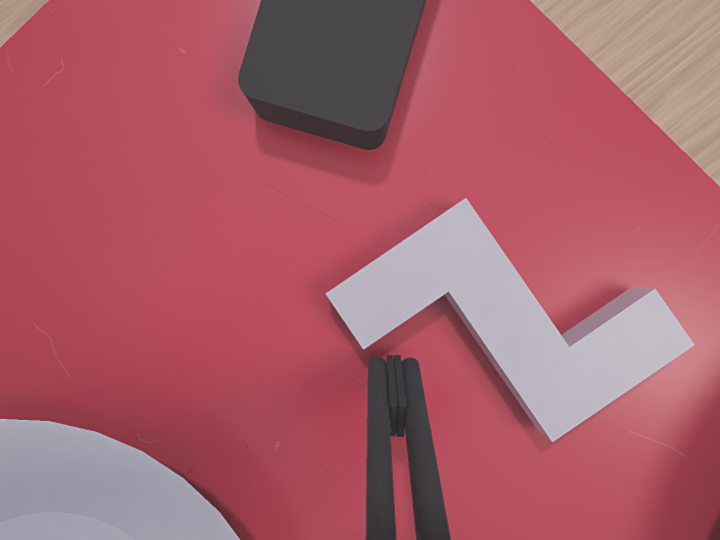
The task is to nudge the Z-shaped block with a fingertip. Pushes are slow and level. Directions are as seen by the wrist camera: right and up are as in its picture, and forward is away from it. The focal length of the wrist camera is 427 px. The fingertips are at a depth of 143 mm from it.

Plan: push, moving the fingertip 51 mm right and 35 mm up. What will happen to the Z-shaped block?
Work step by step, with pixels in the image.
The push goes from (392, 369) to (545, 264).
In the image, it goes mostly right.
The center of mass is at (502, 317).
The push's line passes above the center of mass.
Pushing right, above the center of mass, turns it clockwise.
Answer: It slides, and turns clockwise by about 20° (seen from above).

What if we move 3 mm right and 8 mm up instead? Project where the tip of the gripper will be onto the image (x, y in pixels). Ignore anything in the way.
(401, 345)
